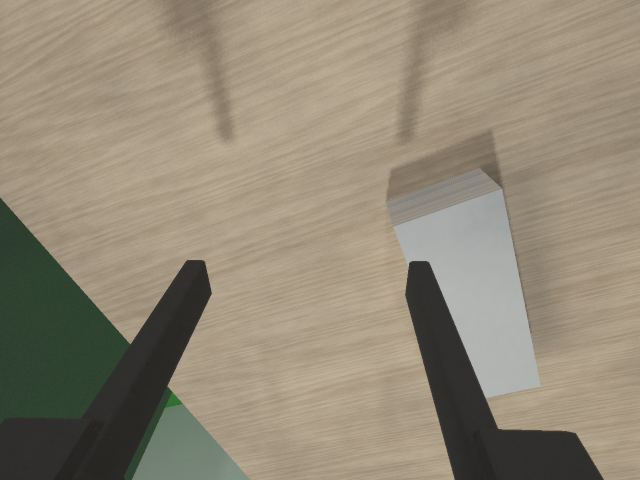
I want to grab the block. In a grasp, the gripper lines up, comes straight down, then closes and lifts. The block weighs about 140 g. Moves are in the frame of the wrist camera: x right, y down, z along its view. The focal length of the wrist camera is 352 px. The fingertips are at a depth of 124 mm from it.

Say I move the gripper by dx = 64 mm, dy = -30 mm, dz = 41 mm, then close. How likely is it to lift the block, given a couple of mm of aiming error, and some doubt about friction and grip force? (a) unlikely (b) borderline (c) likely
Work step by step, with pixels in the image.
Open fingertips: [371, 205] and [522, 204]
Their height above the table: 8 mm
Way in: clear.
The fingers overlap it by 18 mm from their tips.
Width at the pads: 50 mm
Once gripped, the pads press on it about 10° from head-on.
Weight: about 140 g
Center of mass: [468, 299], 56 mm horizontally from the middle of where it's gripped
The pads can hold that.
Answer: c
